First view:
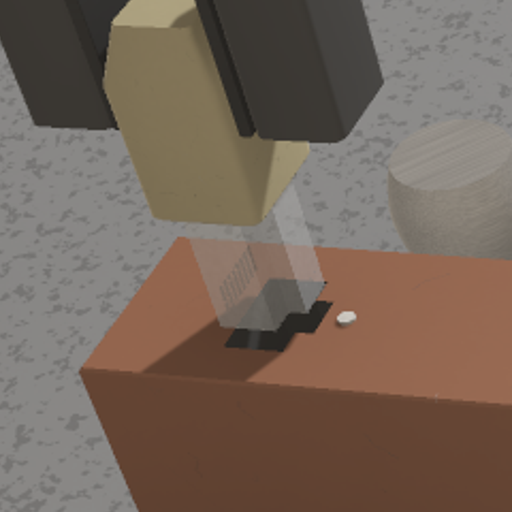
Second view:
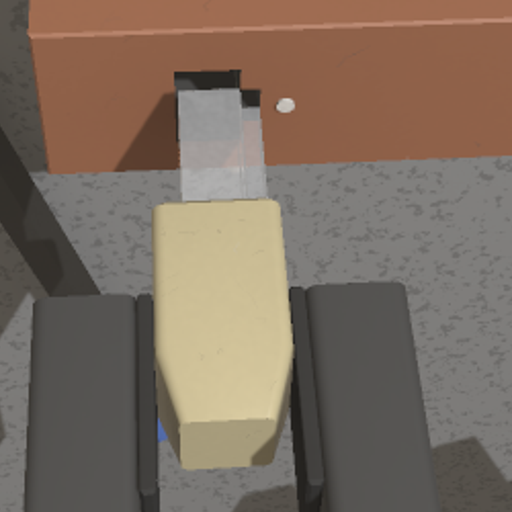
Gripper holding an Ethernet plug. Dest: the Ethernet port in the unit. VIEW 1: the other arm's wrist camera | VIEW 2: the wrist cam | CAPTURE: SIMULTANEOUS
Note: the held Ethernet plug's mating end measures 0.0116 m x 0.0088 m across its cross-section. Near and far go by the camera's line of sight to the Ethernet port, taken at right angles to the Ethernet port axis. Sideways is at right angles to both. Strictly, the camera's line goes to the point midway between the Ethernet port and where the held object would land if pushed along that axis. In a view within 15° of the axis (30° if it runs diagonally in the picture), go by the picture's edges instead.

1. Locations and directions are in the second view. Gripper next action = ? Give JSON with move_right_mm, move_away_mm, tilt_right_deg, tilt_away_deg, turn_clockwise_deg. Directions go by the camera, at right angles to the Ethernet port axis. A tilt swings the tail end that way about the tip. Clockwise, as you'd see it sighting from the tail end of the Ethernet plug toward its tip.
{"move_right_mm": 0.0, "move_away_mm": 0.1, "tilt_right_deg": 0, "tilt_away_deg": 0, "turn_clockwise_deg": 0}
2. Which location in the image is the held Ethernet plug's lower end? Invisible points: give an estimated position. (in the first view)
[271, 297]
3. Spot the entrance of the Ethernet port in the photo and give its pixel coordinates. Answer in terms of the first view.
[276, 314]
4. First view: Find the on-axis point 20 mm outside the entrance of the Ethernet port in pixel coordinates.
[225, 166]
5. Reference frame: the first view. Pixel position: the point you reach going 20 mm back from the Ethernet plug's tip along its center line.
[220, 147]
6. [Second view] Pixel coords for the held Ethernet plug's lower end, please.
[208, 122]
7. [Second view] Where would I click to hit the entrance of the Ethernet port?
[207, 106]
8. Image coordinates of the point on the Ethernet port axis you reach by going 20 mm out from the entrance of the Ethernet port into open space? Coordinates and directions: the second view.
[216, 260]
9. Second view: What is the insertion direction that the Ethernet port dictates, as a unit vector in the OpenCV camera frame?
[-0.07, -0.73, 0.68]
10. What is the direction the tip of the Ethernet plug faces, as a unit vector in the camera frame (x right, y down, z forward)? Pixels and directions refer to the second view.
[-0.07, -0.74, 0.67]
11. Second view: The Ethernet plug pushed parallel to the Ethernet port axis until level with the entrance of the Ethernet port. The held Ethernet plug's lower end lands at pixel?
[207, 106]
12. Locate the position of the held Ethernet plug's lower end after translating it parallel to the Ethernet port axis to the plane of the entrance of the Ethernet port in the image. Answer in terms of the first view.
[276, 313]
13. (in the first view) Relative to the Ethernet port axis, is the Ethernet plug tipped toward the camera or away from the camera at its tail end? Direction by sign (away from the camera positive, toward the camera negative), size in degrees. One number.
0
